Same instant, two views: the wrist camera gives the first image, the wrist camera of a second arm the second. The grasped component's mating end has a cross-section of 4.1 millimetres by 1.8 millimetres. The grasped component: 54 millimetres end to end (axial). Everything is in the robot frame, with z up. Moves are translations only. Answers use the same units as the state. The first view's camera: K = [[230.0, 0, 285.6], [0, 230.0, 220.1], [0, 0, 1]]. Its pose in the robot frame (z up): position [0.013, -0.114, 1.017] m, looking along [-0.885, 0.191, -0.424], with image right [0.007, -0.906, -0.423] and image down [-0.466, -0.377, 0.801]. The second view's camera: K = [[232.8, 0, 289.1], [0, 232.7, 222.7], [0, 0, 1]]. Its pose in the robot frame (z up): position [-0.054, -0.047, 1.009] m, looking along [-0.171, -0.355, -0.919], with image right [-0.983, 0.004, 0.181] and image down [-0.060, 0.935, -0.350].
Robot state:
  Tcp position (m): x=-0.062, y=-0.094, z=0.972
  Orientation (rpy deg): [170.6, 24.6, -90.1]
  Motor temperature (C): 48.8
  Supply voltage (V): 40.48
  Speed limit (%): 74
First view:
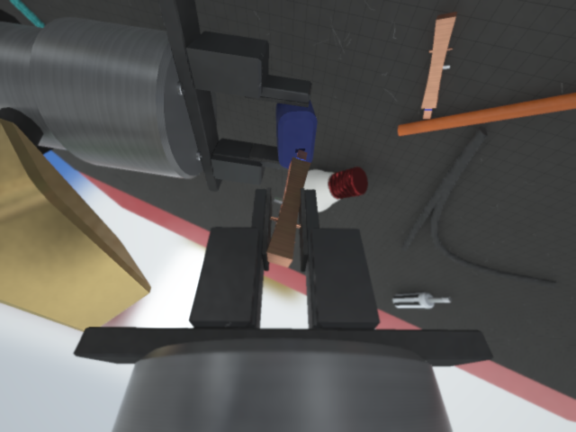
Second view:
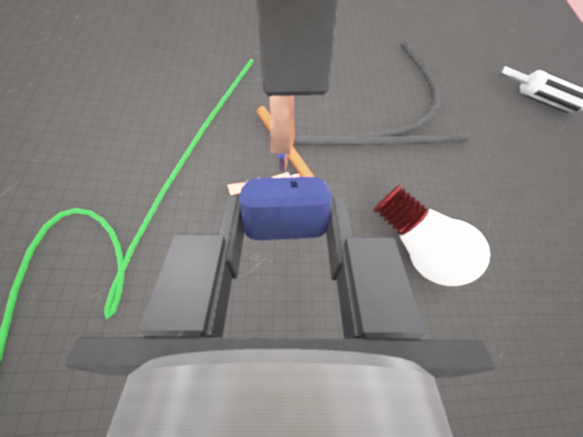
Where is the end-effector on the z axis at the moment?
0.972 m
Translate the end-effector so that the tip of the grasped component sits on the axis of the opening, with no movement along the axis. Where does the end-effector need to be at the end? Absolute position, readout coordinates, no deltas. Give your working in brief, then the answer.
Now at x=-0.062, y=-0.094, z=0.972
Move by x=-0.004, y=0.000, z=0.001
x: -0.062 - 0.004 = -0.066
y: -0.094 + 0.000 = -0.094
z: 0.972 + 0.001 = 0.973
Answer: x=-0.066, y=-0.094, z=0.973
